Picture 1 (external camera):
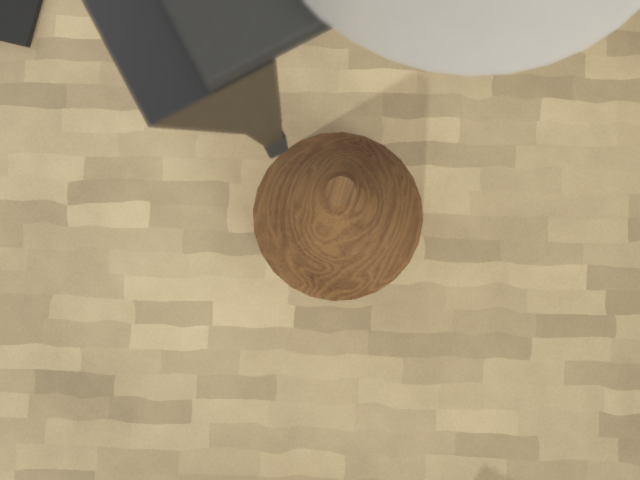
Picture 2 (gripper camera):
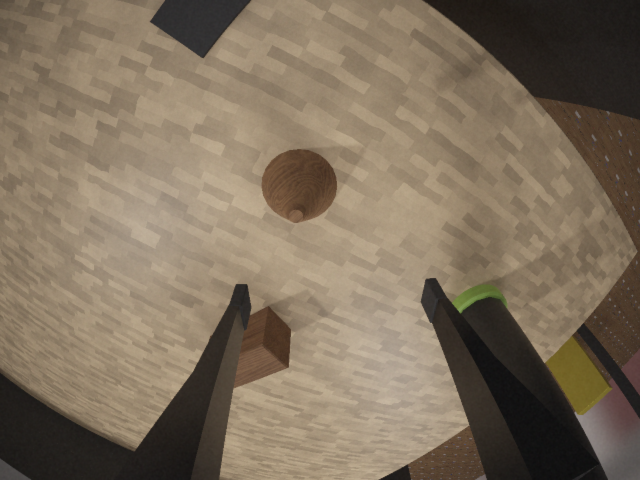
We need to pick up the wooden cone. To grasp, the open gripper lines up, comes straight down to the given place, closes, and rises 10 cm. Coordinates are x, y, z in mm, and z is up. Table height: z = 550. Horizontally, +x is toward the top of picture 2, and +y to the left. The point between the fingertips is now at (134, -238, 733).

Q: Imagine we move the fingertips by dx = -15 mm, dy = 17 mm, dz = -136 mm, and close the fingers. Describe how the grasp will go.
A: It's held firmly, and lifts cleanly.
